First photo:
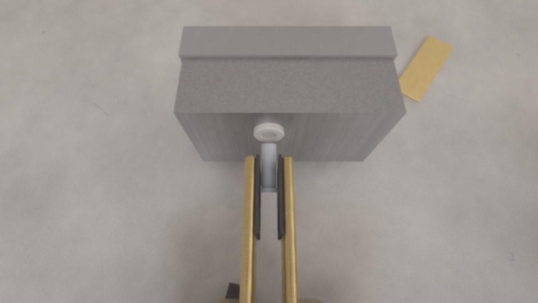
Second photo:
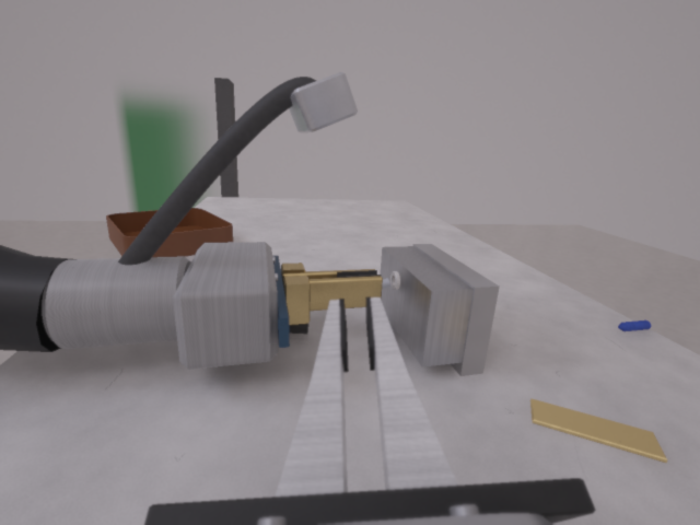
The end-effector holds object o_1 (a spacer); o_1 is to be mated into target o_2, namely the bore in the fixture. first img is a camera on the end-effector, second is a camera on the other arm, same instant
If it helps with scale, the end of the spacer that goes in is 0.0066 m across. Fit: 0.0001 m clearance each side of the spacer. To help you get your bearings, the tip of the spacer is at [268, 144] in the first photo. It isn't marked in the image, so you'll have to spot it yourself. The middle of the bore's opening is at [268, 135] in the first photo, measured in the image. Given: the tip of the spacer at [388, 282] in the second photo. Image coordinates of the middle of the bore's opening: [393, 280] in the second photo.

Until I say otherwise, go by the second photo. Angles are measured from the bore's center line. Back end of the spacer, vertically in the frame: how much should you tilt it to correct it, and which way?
16°, up
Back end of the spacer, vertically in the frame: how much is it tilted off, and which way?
16°, down
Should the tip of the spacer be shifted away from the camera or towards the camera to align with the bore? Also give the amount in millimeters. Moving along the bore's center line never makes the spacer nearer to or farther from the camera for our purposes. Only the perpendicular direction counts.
towards, 1 mm
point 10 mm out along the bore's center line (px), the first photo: [268, 156]
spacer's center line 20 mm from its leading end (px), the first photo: [269, 189]
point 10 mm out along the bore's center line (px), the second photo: [381, 281]
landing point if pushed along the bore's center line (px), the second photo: [393, 282]
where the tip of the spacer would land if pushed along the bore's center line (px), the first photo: [268, 137]
